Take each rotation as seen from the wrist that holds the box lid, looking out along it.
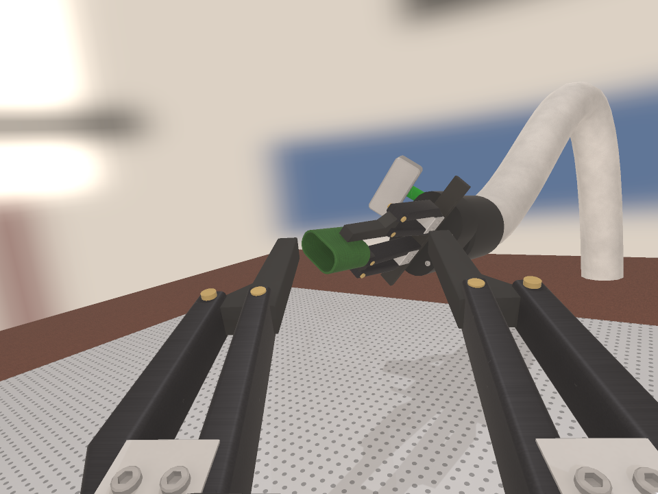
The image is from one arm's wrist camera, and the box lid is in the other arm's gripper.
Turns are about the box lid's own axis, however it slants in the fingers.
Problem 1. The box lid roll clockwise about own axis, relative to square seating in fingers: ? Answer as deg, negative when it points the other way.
7
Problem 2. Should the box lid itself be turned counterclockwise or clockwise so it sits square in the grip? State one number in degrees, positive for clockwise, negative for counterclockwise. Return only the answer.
-7
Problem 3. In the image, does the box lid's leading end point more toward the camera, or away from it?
Toward
